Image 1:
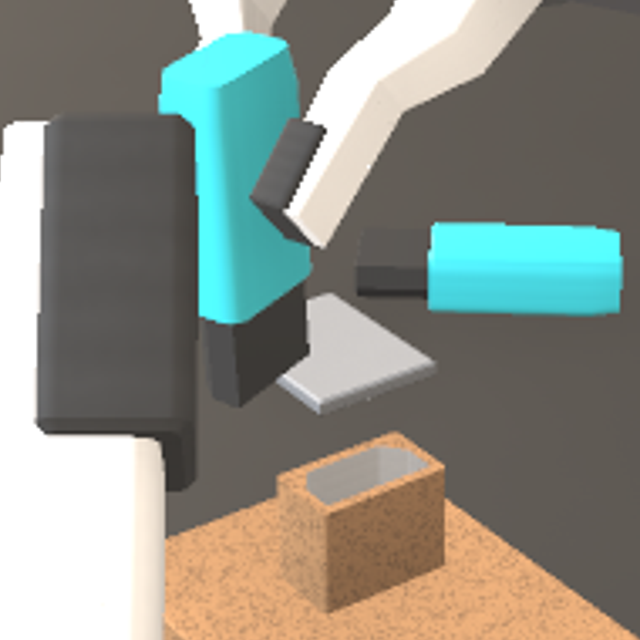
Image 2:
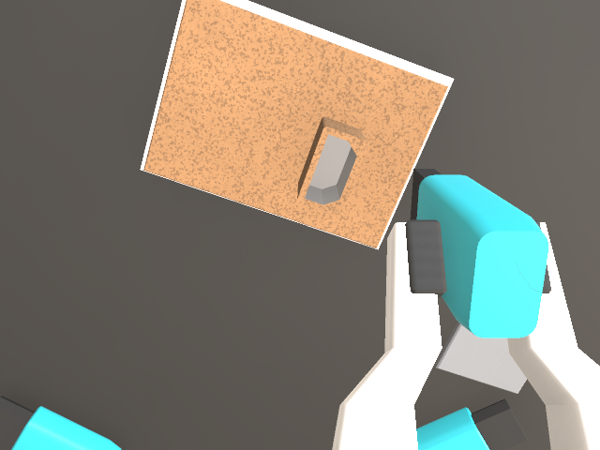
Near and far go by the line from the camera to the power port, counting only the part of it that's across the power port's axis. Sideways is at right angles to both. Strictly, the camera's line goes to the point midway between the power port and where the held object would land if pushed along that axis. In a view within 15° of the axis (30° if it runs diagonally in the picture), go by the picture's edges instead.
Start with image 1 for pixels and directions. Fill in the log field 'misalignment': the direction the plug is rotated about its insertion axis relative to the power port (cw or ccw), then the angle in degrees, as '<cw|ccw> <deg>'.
ccw 19
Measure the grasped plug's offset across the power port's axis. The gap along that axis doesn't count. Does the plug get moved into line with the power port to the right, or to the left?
right
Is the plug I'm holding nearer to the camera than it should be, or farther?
It's farther than it should be.
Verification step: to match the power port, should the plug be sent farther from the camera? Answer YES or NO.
NO
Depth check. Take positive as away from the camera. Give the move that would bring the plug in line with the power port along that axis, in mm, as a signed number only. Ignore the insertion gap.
-20.3
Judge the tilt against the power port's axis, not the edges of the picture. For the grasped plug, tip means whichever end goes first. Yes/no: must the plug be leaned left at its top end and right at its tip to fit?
no
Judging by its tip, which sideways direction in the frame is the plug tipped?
Right
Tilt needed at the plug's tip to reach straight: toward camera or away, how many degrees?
Toward, 2°
